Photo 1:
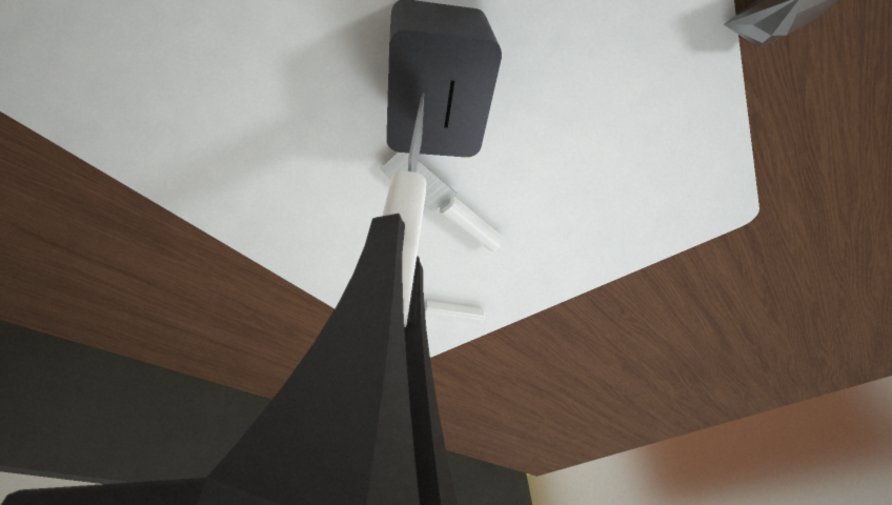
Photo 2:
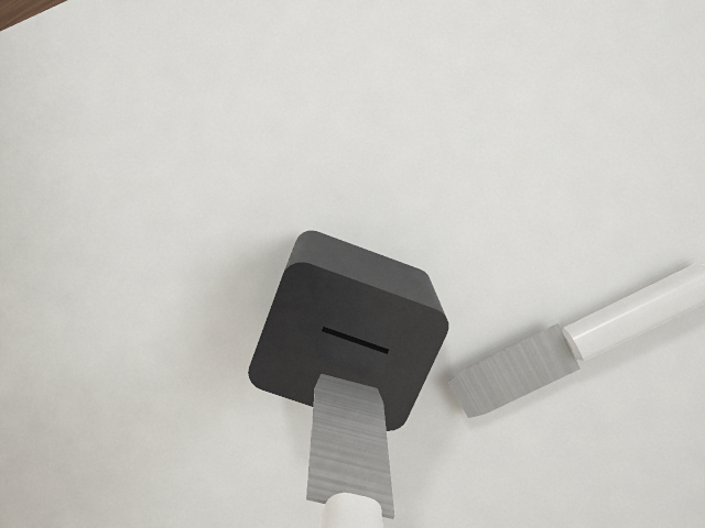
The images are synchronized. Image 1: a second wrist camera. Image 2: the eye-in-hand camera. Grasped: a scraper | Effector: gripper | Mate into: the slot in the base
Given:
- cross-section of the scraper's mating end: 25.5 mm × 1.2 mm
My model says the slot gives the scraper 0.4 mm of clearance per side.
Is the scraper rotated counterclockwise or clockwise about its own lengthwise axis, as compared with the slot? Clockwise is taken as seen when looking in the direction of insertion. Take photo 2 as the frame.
counterclockwise
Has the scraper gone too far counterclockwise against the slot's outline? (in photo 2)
Yes
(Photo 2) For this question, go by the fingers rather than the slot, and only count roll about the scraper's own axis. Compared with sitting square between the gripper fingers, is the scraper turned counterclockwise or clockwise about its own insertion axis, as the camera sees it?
Clockwise
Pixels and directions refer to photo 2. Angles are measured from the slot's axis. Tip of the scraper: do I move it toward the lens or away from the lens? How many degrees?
Away from the lens, 8°
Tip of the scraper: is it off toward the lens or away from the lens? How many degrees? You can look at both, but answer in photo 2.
Toward the lens, 8°
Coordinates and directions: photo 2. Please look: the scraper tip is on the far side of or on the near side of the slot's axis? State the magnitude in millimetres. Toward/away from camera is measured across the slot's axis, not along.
14.1 mm to the far side
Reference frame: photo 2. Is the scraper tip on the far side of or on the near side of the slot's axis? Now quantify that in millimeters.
14.1 mm to the far side
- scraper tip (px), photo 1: (422, 112)
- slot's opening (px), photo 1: (449, 105)
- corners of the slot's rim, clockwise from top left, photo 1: (450, 80), (455, 80), (447, 128), (443, 127)
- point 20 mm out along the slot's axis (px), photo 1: (452, 124)
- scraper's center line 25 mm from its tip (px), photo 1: (417, 140)
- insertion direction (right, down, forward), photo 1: [-0.08, -0.73, 0.68]
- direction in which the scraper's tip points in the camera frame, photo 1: [0.06, -0.76, 0.65]
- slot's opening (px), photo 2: (355, 340)
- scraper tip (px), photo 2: (349, 381)
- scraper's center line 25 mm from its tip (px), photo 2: (349, 428)
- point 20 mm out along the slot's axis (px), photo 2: (356, 365)
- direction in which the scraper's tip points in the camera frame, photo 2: [-0.02, -0.42, 0.91]
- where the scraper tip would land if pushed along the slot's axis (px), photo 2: (349, 374)
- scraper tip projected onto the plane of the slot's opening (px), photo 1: (422, 107)
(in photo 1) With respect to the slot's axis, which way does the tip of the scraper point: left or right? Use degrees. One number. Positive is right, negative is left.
8
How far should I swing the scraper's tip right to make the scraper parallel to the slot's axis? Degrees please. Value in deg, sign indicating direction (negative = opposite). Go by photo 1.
-8
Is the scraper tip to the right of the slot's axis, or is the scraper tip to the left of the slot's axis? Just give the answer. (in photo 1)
left
